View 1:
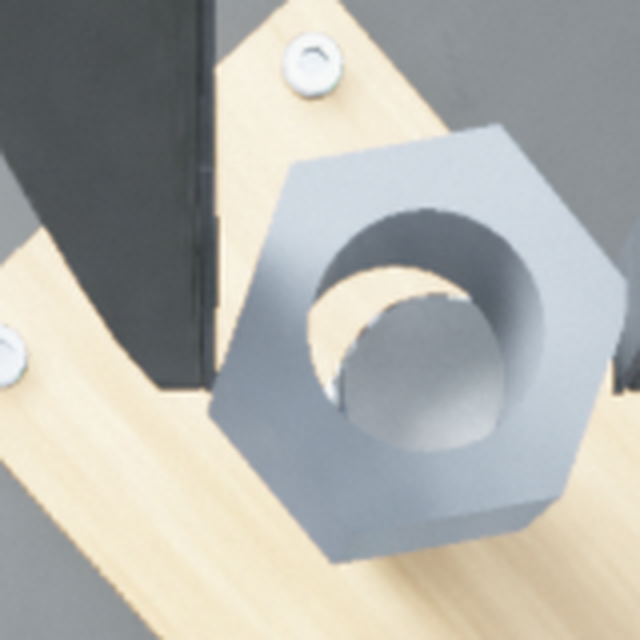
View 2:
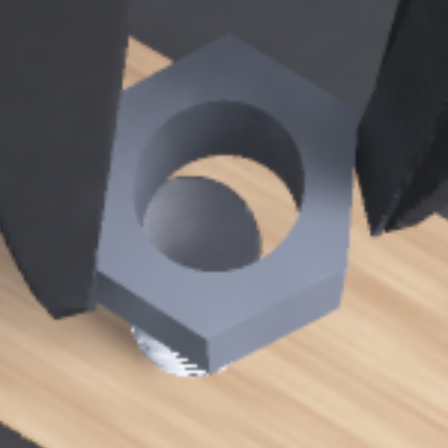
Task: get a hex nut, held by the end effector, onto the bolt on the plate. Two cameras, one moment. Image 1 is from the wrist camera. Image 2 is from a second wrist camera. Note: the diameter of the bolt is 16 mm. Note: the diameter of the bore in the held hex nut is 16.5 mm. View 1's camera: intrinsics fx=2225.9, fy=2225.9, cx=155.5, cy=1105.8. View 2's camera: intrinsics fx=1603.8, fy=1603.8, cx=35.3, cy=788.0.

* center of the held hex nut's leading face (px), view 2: (220, 234)
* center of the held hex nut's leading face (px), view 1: (396, 380)
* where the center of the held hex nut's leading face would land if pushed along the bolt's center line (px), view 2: (220, 240)
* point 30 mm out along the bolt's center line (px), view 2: (174, 132)
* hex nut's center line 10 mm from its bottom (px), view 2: (218, 199)
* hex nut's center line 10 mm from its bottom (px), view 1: (419, 344)
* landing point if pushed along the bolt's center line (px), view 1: (392, 386)
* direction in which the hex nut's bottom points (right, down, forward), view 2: [0.13, 0.00, 0.99]
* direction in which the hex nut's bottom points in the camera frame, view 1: [-0.05, -0.07, 1.00]
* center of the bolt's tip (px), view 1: (438, 393)
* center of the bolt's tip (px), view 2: (187, 246)
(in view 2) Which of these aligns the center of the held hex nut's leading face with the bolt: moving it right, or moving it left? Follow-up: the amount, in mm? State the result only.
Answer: 3.6 mm left
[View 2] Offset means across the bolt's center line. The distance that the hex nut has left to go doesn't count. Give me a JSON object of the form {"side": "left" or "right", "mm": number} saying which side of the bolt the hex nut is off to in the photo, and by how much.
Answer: {"side": "right", "mm": 3.6}
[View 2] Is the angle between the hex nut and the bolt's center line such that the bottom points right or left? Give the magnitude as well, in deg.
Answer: 0 deg
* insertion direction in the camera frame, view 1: [-0.05, -0.07, 1.00]
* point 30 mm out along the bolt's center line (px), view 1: (524, 274)
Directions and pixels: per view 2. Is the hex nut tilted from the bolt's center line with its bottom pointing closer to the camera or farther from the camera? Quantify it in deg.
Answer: 0 deg
